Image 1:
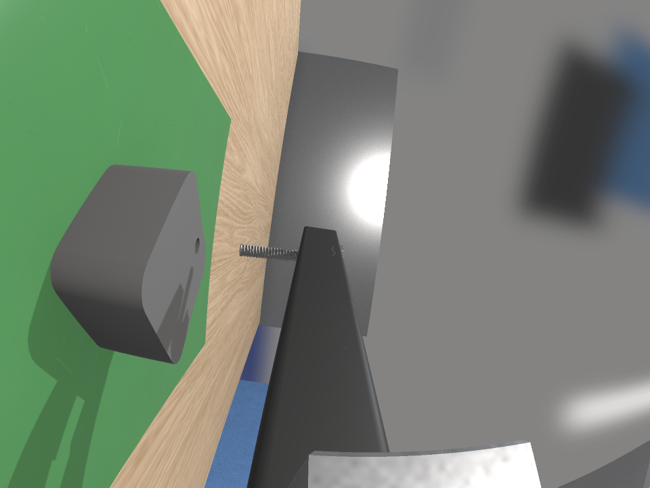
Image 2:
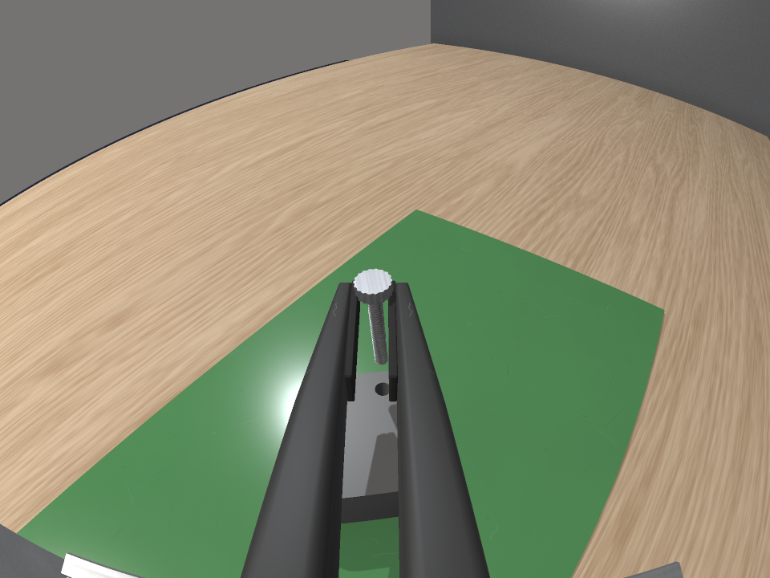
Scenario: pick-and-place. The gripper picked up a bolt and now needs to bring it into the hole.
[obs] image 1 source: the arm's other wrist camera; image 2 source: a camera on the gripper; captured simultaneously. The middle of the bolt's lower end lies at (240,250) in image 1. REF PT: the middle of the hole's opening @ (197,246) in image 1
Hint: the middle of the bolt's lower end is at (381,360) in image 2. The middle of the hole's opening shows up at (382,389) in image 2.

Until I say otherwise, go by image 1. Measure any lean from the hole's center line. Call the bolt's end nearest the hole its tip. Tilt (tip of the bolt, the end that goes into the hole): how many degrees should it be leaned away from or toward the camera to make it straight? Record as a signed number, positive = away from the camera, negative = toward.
-2°
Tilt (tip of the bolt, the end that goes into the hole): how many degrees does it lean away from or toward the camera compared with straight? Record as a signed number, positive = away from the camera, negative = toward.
2°
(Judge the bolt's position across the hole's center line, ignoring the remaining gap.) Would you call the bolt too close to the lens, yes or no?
No
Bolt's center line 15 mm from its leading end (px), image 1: (278,254)
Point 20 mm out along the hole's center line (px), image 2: (381,357)
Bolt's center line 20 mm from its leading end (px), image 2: (377,323)
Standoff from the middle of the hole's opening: 17.1 mm
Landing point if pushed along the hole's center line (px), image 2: (382,386)
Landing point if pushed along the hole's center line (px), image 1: (198,244)
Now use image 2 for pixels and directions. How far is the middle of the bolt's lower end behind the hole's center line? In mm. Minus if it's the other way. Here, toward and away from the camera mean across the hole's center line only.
1.2
